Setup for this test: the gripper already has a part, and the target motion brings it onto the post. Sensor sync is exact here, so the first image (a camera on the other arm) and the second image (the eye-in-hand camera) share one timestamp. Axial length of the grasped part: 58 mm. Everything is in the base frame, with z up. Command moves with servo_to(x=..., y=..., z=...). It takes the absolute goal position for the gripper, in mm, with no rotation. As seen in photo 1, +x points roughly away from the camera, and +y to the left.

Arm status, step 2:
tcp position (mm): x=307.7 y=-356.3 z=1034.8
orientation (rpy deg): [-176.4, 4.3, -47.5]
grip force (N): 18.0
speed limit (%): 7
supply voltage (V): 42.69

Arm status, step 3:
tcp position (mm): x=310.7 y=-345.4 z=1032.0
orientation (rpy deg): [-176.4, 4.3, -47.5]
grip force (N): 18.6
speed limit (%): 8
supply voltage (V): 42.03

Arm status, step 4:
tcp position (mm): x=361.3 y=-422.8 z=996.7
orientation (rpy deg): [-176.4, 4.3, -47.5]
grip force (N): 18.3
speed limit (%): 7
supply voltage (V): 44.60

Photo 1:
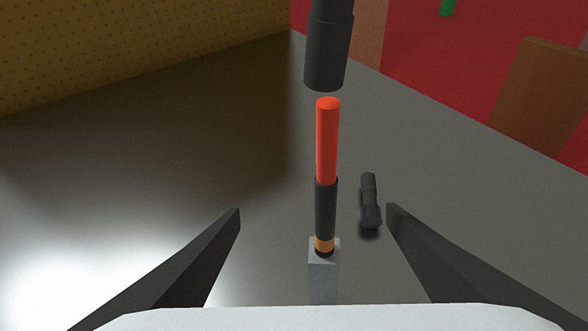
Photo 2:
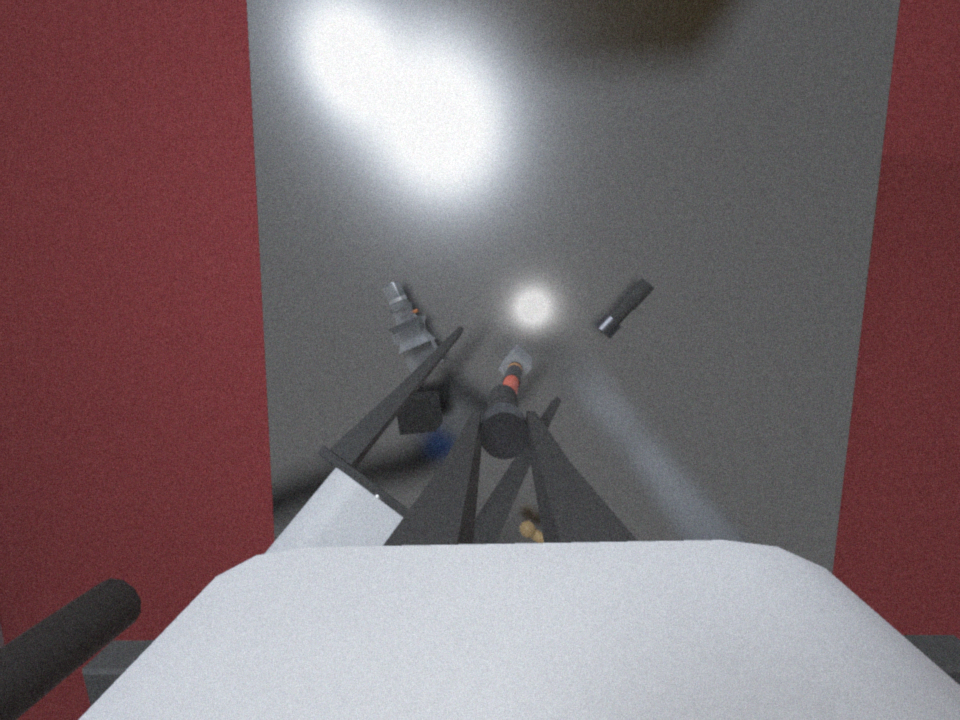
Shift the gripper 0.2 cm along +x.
servo_to(x=363.3, y=-422.8, z=996.7)

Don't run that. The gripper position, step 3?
x=310.7 y=-345.4 z=1032.0
